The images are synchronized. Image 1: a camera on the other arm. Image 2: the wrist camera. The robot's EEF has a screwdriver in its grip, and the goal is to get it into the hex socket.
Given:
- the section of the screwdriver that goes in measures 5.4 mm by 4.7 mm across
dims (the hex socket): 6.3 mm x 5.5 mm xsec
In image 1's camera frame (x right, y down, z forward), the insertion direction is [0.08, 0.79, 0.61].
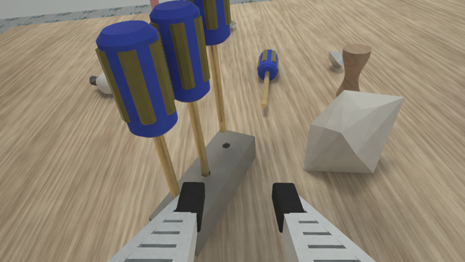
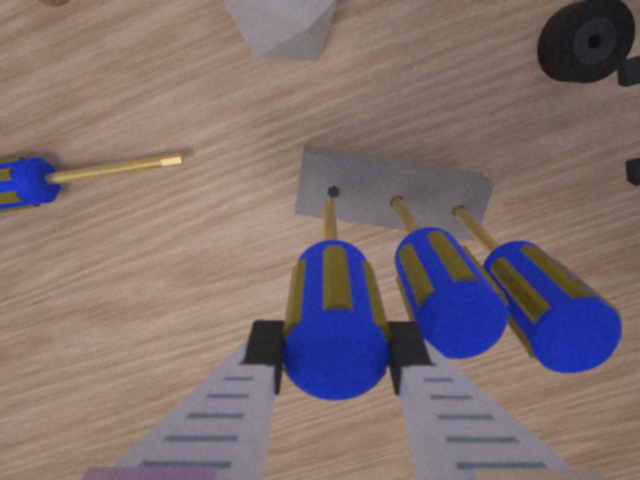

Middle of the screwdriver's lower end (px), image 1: x=223, y=131
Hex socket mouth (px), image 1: x=226, y=145
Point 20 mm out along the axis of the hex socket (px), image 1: x=223, y=124
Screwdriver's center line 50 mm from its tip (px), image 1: x=215, y=68
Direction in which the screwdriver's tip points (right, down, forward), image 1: [0.08, 0.79, 0.61]
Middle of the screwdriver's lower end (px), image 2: x=329, y=203
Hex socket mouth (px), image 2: x=333, y=192
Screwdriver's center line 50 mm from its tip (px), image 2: x=331, y=246
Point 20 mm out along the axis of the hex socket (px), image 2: x=334, y=205
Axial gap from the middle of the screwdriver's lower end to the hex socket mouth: 11 mm
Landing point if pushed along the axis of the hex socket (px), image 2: x=328, y=196
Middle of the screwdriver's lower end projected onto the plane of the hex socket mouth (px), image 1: x=224, y=142
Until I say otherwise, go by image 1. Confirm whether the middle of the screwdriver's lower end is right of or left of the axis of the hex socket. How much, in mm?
Left, 1 mm
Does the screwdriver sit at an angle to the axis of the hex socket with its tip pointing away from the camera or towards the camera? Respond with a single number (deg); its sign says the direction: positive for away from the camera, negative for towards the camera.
0.0
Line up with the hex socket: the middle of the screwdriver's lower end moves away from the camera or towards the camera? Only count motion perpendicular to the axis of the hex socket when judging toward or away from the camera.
Towards
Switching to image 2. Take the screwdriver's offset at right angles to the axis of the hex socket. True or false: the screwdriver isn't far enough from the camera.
False
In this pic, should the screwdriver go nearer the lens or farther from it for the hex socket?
Nearer
